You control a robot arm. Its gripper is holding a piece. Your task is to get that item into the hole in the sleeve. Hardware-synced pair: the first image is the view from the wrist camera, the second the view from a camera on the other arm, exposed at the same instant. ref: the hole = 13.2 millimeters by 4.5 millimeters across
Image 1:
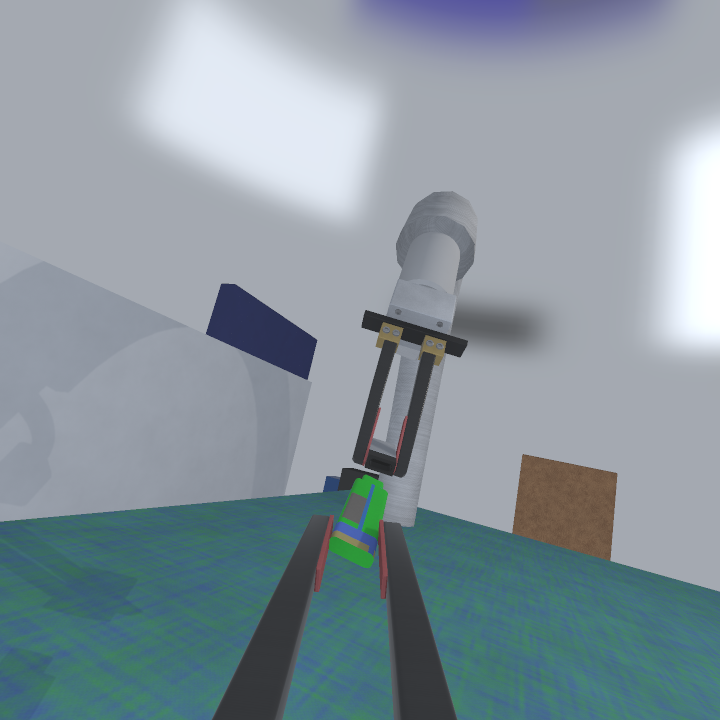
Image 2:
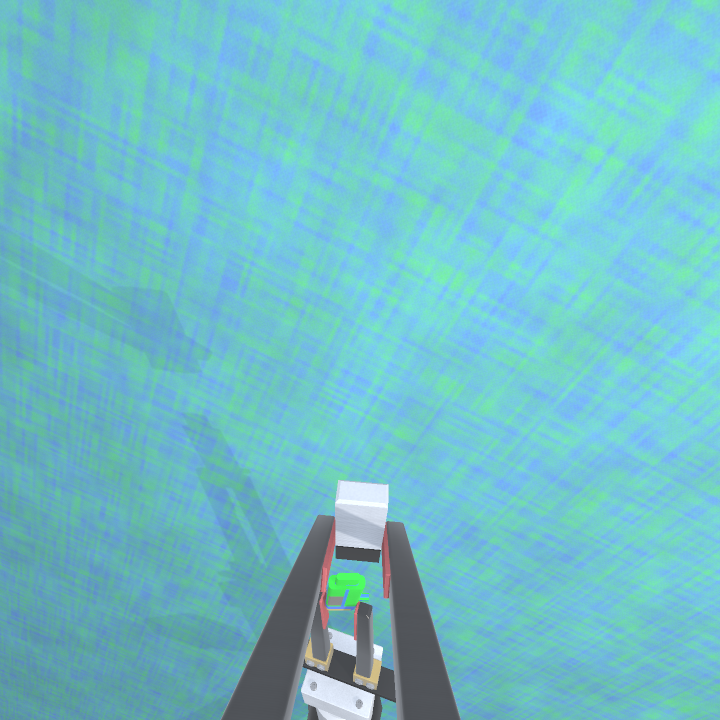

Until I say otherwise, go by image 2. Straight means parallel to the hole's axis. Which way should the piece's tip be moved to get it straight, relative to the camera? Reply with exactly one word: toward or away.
away
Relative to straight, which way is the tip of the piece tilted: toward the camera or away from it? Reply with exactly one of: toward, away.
toward
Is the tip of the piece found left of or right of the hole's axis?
Left
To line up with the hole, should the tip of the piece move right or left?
Right
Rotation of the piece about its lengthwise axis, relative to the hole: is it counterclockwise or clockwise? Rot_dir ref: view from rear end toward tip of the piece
Clockwise
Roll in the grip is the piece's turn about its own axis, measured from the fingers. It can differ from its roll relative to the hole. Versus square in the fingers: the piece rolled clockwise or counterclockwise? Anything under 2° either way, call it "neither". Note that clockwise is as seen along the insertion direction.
Clockwise
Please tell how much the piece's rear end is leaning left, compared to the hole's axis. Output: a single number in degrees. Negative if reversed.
4
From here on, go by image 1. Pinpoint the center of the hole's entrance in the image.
[380, 465]
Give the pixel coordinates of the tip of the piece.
[373, 480]
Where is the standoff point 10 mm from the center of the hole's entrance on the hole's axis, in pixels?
[380, 470]
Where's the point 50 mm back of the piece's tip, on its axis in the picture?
[356, 534]
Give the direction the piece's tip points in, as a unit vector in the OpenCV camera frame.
[0.17, -0.12, 0.98]
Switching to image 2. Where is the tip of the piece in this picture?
[348, 576]
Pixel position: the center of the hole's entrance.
[358, 550]
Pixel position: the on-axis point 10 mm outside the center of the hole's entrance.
[357, 560]
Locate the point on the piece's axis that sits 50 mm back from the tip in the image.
[341, 599]
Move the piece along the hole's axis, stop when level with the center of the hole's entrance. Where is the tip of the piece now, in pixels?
[350, 548]
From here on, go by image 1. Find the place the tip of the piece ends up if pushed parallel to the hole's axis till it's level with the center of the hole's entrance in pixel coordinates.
[375, 464]
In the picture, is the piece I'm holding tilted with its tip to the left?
No
